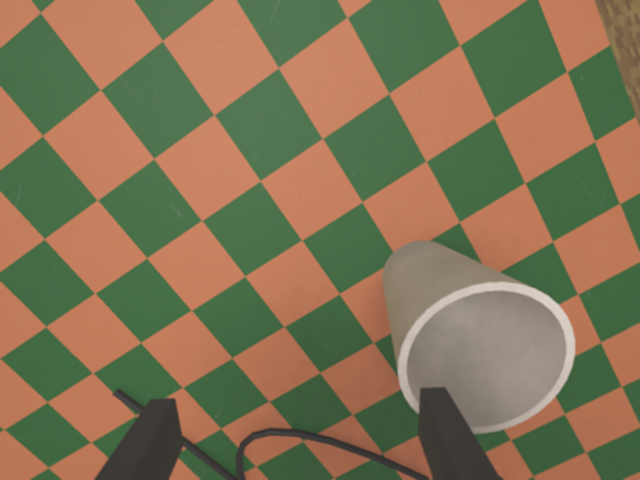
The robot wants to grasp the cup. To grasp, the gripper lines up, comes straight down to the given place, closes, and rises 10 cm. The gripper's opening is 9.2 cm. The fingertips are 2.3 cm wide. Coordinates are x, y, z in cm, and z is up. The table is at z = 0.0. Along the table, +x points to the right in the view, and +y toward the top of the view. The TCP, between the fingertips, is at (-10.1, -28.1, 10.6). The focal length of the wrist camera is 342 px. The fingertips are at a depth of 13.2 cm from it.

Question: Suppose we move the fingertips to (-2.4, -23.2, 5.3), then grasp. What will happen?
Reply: It slips out as the fingers close.

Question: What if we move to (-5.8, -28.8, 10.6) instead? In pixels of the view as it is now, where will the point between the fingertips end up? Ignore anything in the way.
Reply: (407, 430)

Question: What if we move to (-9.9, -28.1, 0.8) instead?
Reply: (308, 301)

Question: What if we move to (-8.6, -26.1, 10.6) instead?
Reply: (337, 374)

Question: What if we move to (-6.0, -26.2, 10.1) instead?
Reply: (404, 366)
